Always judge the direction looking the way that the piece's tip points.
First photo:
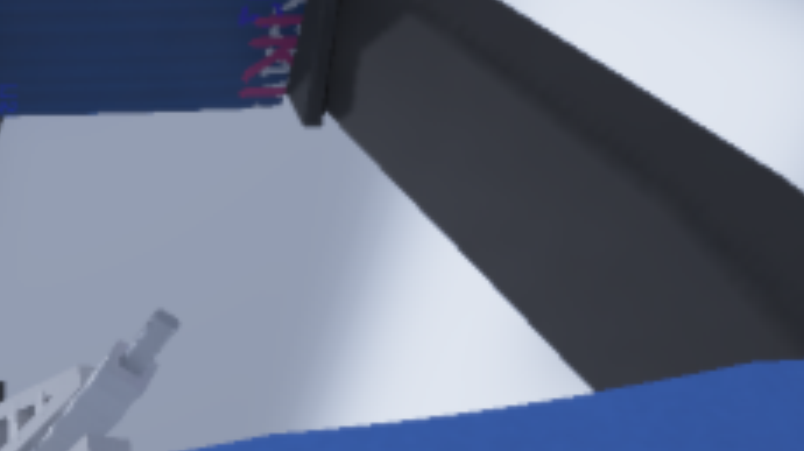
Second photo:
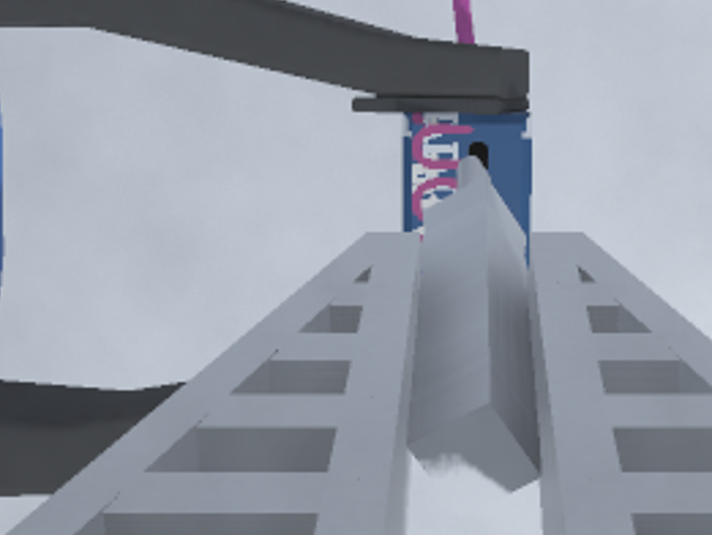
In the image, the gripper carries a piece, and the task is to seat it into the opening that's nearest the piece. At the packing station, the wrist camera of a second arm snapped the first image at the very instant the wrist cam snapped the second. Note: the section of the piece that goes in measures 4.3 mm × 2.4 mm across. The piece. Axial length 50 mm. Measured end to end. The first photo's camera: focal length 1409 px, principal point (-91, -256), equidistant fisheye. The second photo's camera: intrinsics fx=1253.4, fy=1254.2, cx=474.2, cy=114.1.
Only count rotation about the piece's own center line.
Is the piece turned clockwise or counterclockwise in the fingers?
Counterclockwise
